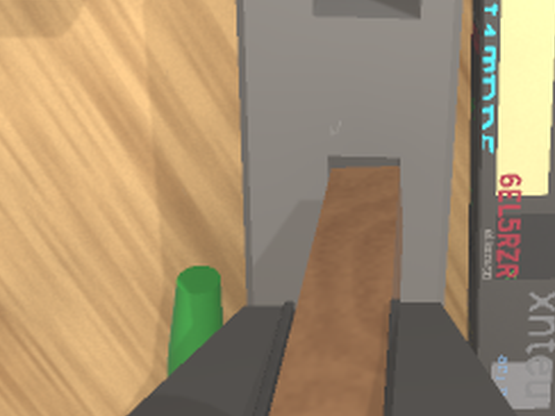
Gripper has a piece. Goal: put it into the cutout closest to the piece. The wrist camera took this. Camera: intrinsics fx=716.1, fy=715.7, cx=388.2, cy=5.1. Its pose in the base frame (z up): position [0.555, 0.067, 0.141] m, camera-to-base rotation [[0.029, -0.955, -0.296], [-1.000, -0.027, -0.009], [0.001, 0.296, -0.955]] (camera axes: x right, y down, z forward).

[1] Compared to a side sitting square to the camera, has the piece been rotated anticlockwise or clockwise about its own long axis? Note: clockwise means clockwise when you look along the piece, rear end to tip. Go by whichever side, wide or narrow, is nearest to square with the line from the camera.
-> Anticlockwise

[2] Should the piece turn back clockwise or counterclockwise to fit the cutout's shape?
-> clockwise

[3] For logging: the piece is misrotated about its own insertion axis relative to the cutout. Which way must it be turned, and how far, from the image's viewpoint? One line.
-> clockwise 5 degrees

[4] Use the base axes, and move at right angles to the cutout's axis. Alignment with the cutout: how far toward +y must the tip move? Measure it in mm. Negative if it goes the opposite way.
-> 1

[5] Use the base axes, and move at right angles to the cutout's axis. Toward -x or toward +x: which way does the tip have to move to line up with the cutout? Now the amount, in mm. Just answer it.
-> 3 mm -x

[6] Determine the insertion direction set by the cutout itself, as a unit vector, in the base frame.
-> [0.00, 0.00, -1.00]

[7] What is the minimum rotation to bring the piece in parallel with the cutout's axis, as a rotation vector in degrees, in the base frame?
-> [3, -2, 0]

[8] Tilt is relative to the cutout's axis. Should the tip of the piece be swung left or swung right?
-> It should be swung left.

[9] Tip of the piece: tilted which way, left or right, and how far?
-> 3° to the right

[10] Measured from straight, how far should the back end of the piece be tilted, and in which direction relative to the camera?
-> 2°, away from the camera

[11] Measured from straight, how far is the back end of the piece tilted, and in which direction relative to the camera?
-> 2°, toward the camera

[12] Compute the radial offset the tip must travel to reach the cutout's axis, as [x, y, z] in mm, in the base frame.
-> [-3.3, 0.9, 0.0]

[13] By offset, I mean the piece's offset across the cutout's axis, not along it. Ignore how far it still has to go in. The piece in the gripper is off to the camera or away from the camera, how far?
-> To the camera, 3 mm.

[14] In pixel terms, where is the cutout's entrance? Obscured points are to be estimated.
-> (363, 188)

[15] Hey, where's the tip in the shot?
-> (367, 197)

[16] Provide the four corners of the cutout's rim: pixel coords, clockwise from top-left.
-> (327, 155), (400, 157), (397, 220), (327, 218)

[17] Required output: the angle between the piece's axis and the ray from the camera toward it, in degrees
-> 30

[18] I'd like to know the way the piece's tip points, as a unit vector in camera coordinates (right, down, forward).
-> [0.04, -0.25, 0.97]

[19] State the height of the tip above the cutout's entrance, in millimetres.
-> 8

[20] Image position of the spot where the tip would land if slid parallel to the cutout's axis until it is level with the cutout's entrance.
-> (369, 171)

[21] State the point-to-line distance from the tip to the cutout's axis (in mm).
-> 3
